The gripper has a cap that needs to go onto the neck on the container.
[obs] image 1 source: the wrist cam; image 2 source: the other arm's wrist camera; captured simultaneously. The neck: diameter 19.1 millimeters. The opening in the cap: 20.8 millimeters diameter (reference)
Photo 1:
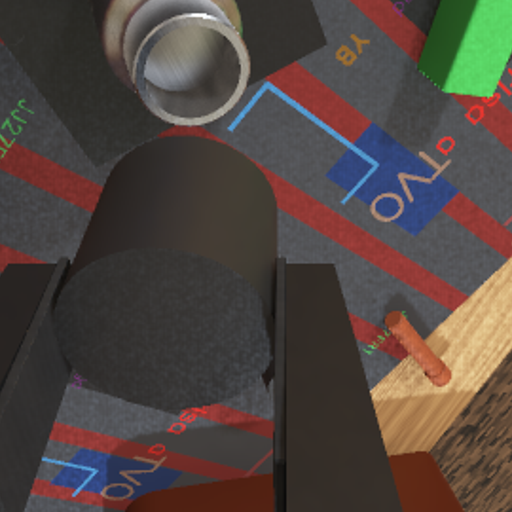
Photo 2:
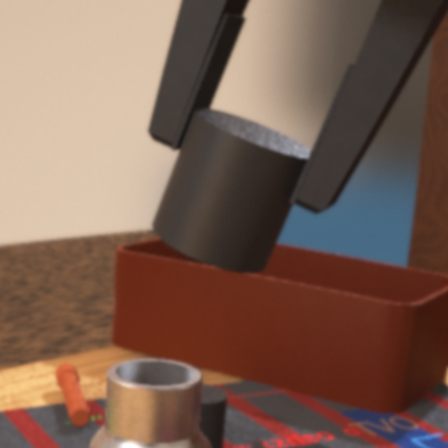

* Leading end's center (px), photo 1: [190, 213]
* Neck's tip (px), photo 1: [193, 73]
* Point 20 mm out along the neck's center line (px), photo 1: [224, 132]
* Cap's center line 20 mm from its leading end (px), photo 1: [171, 309]
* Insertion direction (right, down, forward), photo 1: [-0.31, -0.59, 0.74]
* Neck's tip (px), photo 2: [154, 372]
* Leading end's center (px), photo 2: [209, 245]
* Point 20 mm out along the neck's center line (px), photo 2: [160, 273]
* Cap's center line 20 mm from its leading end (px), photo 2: [246, 153]
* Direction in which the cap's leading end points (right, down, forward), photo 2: [-0.36, 0.81, 0.45]
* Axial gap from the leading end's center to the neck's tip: 25.1 mm
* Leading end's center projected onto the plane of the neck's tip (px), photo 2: [200, 366]
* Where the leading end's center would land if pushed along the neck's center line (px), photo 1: [159, 129]
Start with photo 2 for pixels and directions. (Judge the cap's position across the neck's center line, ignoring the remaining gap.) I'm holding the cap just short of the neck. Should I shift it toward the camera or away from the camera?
I should shift it toward the camera.
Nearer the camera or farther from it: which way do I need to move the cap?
Nearer the camera.
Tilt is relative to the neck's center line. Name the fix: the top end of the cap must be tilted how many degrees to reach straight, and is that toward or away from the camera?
8 degrees away from the camera
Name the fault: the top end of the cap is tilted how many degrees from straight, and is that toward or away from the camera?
8 degrees toward the camera
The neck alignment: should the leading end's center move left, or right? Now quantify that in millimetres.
Left, 9.0 mm
